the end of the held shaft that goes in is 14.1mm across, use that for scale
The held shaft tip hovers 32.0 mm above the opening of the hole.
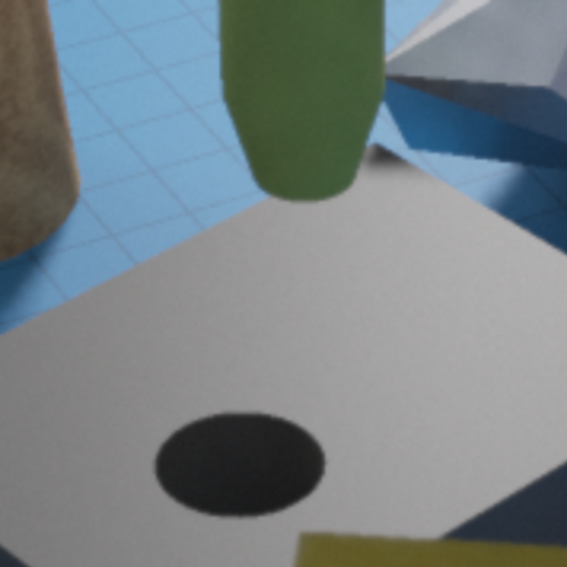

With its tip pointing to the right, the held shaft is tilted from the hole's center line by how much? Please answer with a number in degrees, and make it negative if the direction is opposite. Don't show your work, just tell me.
0
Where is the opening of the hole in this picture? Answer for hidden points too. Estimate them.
[240, 464]
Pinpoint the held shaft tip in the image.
[304, 172]
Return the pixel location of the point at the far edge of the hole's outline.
[239, 411]
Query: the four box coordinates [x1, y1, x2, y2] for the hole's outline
[154, 411, 325, 518]
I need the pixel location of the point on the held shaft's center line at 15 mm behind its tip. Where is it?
[301, 21]
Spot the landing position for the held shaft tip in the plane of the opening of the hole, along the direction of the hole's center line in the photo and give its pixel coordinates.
[310, 462]
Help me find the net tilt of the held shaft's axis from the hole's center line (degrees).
0°
